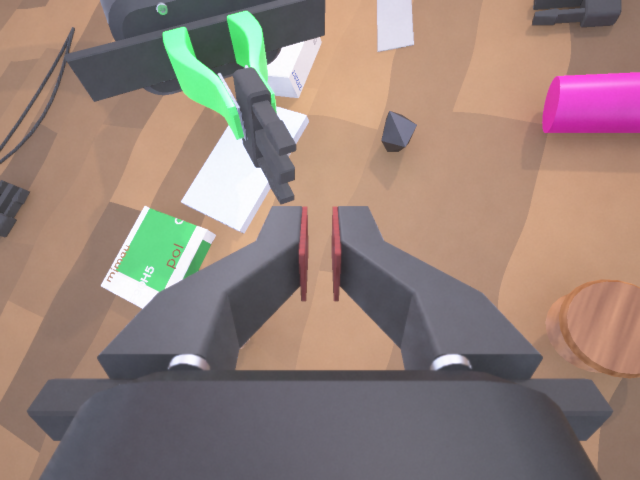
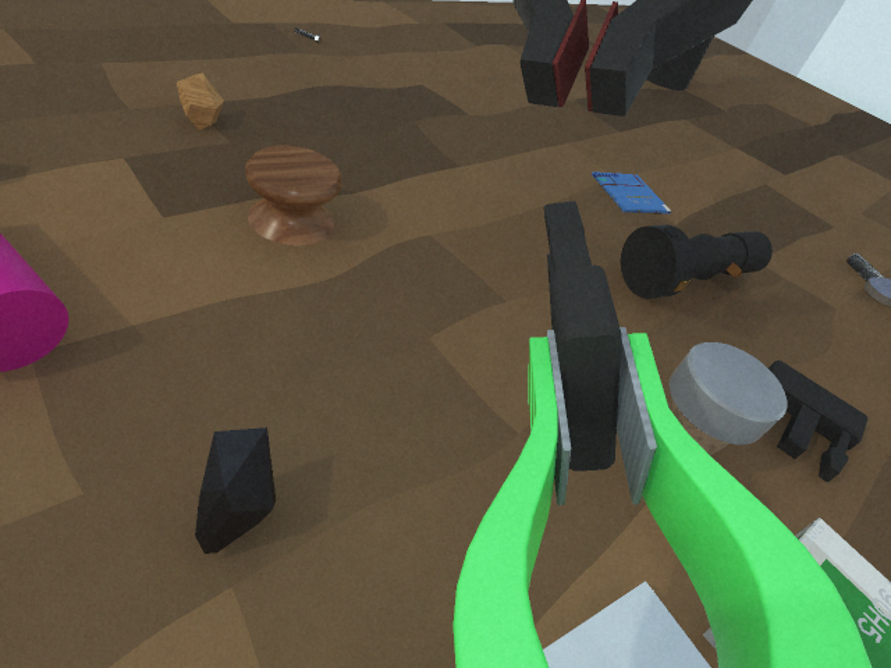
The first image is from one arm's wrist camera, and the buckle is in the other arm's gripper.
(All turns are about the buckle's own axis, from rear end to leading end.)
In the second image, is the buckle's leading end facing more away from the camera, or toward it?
away

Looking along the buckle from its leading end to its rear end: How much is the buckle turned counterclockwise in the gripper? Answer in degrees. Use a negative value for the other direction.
-5
